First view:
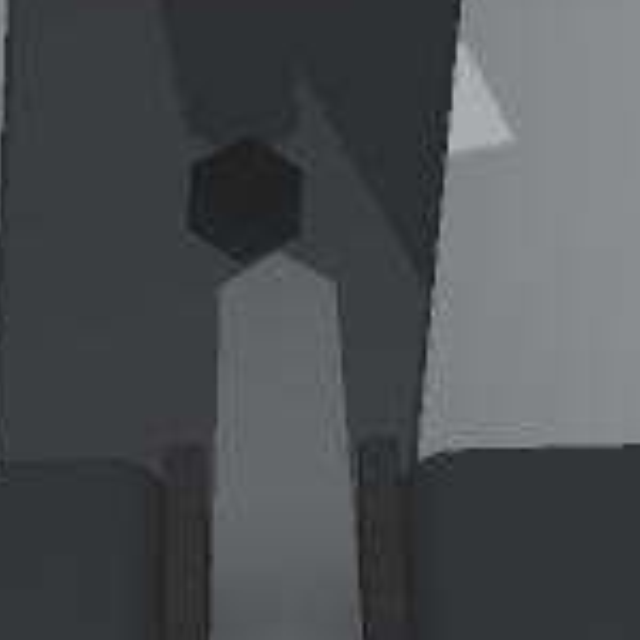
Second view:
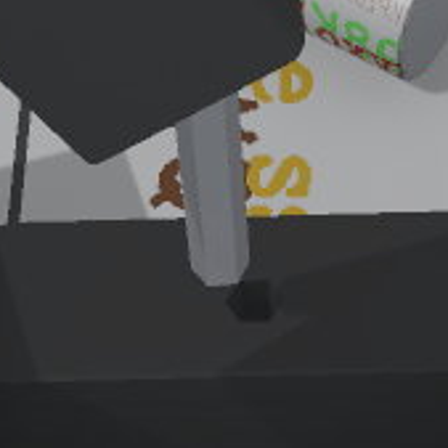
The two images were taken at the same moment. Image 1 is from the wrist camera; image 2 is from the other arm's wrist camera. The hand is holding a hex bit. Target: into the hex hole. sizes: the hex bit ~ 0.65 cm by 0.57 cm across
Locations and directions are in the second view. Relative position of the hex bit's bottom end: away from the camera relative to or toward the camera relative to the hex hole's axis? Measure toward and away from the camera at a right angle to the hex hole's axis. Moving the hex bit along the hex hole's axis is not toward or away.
Toward

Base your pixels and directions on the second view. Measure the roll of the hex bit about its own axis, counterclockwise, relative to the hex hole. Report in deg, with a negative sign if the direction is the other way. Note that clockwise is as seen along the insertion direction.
+6

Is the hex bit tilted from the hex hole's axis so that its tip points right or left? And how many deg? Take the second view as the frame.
0°

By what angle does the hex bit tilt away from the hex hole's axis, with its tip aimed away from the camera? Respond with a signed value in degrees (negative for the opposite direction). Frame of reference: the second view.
0

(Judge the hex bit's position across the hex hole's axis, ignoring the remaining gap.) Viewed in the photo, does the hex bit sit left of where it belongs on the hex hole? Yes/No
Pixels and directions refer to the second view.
Yes
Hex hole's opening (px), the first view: (245, 200)
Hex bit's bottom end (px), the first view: (278, 313)
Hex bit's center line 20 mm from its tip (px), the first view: (281, 440)
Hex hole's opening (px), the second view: (254, 301)
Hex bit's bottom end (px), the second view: (220, 266)
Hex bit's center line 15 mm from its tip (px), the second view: (212, 173)
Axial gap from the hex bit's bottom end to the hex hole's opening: 8.6 mm
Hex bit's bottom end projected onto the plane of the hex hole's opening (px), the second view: (224, 315)
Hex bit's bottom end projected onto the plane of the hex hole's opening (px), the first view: (277, 267)
